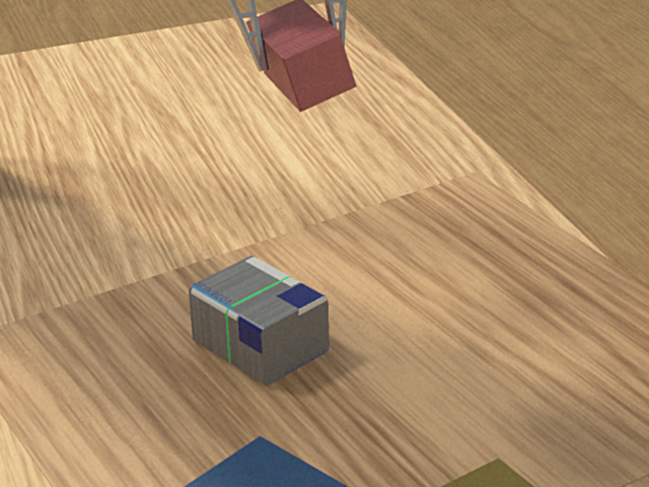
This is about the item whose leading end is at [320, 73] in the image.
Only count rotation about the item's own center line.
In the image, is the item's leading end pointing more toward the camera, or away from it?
Toward

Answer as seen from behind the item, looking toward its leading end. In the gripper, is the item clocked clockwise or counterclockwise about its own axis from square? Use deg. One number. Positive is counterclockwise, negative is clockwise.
-15

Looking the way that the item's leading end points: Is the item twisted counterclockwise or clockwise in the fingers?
Clockwise

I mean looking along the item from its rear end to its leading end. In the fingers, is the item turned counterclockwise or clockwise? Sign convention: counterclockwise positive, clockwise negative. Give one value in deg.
-15

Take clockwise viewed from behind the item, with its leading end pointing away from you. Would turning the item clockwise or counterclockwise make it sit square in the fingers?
Counterclockwise
